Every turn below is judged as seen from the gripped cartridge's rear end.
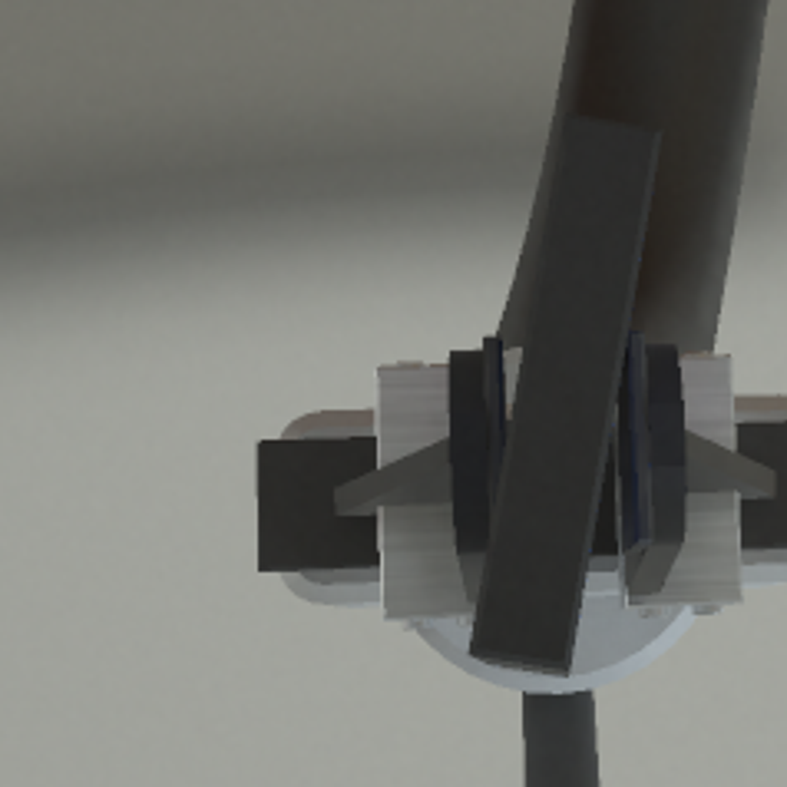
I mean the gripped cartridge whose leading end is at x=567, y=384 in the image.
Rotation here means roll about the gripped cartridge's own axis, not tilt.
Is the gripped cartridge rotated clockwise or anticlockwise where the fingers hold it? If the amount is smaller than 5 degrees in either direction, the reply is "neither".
Anticlockwise
